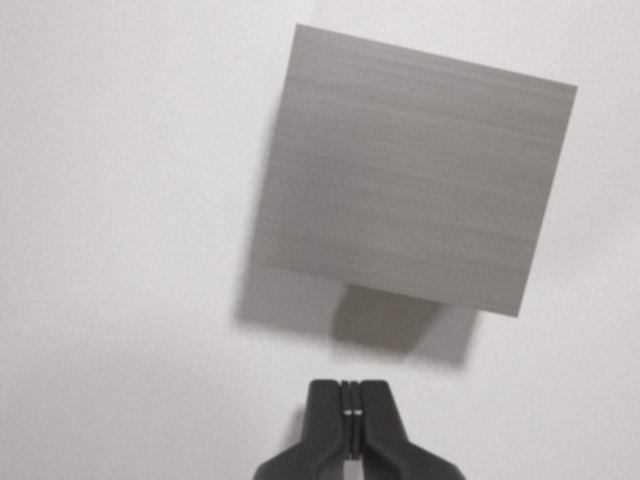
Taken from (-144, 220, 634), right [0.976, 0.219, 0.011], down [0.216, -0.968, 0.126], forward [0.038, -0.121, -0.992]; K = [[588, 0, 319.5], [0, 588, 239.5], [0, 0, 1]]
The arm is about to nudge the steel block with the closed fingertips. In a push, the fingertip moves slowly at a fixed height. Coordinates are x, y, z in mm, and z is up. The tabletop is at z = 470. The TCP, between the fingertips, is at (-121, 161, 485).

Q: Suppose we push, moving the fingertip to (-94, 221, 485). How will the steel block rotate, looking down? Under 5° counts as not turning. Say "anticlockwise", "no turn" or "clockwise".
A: anticlockwise

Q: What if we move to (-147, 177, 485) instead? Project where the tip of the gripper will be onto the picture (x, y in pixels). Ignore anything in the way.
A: (267, 325)

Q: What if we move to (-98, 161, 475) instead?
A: (426, 406)

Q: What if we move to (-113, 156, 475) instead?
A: (368, 411)
